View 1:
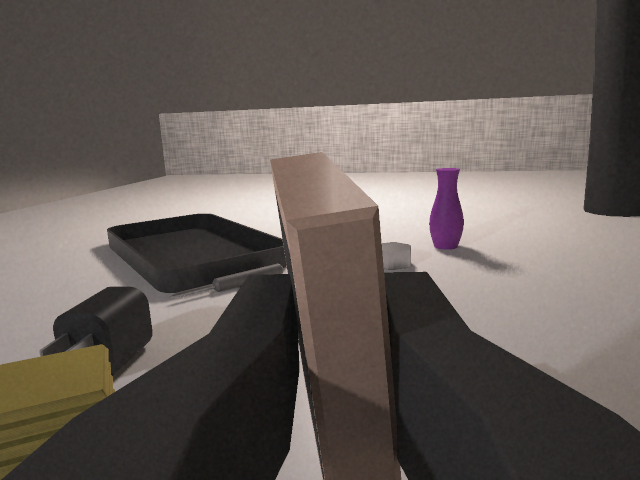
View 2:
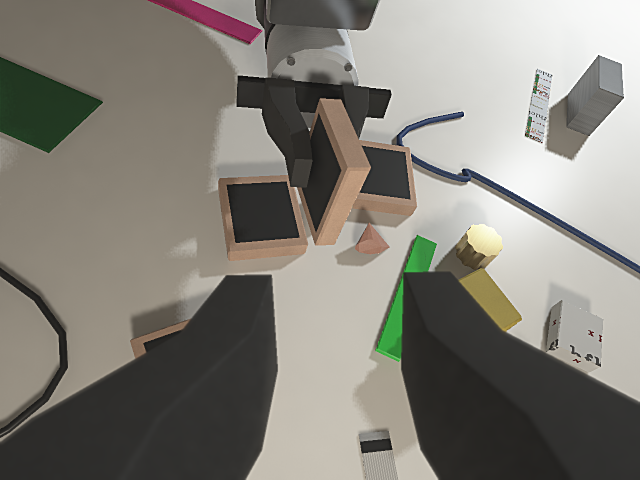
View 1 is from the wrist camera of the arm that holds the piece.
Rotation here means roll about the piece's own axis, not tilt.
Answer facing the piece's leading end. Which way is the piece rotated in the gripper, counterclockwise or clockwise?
Clockwise
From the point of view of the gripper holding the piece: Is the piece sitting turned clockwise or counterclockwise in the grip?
Counterclockwise
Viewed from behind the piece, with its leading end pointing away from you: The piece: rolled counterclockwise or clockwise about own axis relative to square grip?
Counterclockwise
